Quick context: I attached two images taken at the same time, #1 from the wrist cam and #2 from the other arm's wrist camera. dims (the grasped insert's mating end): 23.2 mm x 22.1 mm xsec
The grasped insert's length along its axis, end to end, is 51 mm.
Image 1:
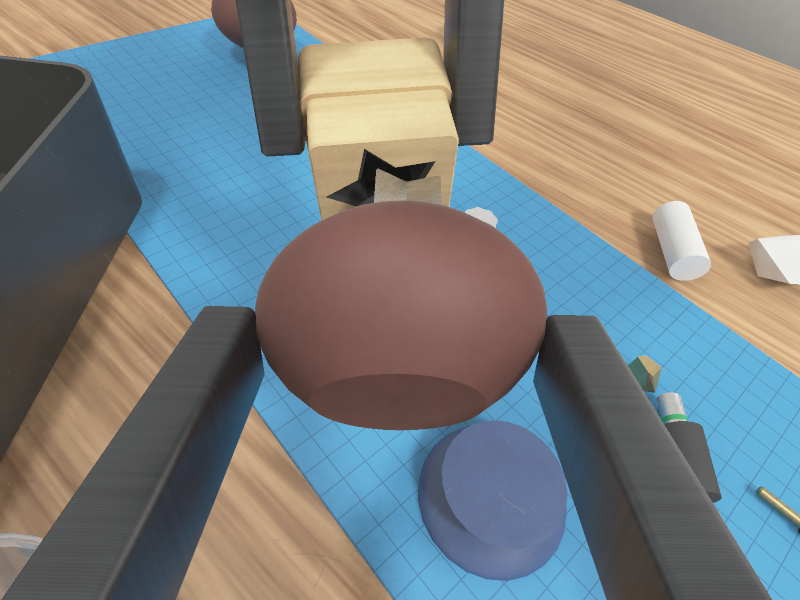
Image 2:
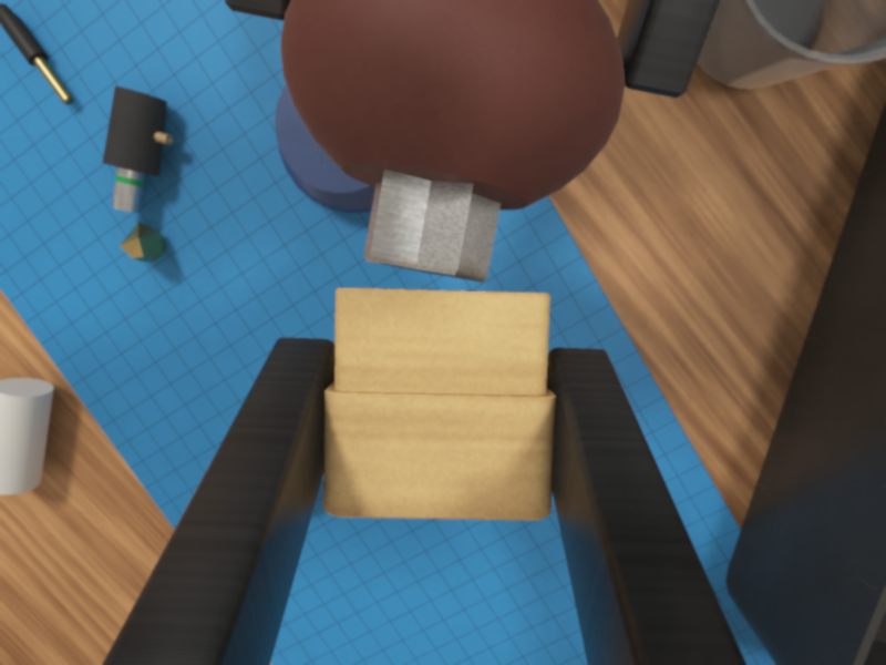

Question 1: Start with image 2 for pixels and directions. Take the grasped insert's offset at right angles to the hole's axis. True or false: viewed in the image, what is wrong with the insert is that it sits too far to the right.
False
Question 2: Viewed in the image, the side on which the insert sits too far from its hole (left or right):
Left
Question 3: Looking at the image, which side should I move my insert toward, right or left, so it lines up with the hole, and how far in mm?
Right, 3.7 mm
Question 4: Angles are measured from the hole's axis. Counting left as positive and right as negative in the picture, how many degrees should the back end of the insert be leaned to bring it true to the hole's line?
8.7°
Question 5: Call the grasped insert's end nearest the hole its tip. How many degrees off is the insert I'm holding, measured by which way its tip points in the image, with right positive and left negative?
-8.7°
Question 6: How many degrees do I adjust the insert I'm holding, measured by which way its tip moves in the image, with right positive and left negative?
8.7°
